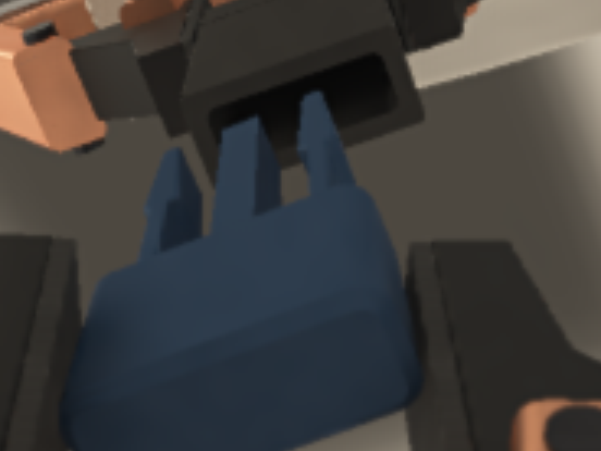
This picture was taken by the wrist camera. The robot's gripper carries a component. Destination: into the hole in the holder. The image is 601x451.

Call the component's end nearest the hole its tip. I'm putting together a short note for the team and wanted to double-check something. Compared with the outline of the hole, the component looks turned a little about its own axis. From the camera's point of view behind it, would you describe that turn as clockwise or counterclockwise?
Counterclockwise

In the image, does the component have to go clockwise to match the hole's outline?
Yes.

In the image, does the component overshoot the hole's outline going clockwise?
No.

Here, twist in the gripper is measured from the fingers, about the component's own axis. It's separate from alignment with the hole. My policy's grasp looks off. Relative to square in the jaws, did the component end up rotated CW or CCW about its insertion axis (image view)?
CCW

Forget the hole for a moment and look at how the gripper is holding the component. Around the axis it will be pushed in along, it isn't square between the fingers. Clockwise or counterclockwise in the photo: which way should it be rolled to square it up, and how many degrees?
clockwise, 24 degrees

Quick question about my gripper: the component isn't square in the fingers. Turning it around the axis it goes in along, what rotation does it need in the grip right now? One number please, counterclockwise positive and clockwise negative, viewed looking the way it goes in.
-24°

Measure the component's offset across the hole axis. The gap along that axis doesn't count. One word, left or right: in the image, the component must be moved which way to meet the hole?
right

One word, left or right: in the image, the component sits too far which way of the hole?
left

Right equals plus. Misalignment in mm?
-4.5 mm

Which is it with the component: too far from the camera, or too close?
Too far from the camera, 1.7 mm.

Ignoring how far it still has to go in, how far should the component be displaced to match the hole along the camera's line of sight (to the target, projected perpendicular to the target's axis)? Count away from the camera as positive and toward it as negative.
-1.7 mm

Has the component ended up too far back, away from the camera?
Yes
